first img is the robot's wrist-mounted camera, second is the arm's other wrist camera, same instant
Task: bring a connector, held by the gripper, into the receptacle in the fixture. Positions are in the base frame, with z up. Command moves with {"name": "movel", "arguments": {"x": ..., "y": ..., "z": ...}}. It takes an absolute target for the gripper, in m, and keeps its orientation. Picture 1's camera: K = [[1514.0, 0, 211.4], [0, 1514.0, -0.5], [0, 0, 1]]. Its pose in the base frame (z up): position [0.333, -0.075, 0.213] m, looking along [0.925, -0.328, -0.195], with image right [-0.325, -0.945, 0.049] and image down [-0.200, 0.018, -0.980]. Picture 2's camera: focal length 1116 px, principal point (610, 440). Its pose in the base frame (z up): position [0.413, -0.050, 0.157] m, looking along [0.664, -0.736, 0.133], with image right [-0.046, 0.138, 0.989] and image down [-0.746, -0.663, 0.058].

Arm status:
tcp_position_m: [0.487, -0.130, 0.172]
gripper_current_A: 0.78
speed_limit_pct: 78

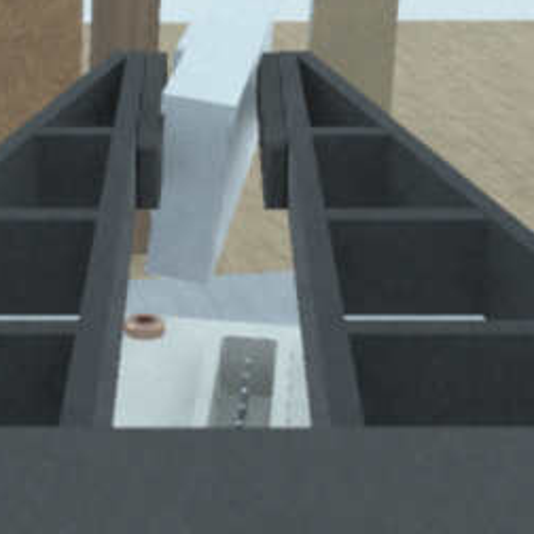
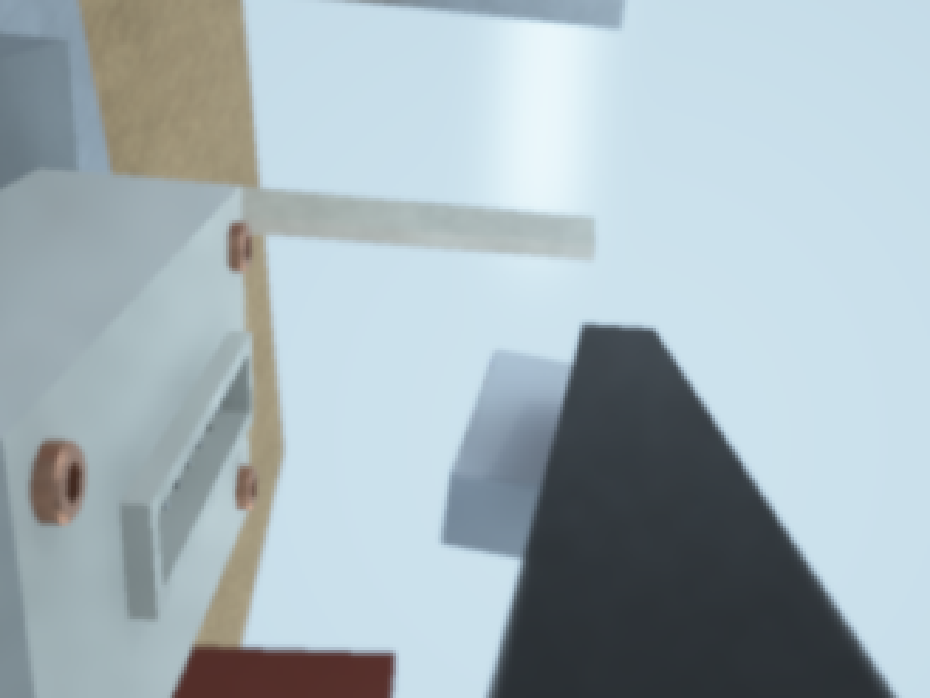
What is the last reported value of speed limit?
78%
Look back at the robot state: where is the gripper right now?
[0.487, -0.130, 0.172]
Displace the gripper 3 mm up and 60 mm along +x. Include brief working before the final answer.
Now at [0.487, -0.130, 0.172]
Move by [0.060, 0.000, 0.003]
x: 0.487 + 0.060 = 0.547
y: -0.130 + 0.000 = -0.130
z: 0.172 + 0.003 = 0.175
Final answer: {"name": "movel", "arguments": {"x": 0.547, "y": -0.130, "z": 0.175}}
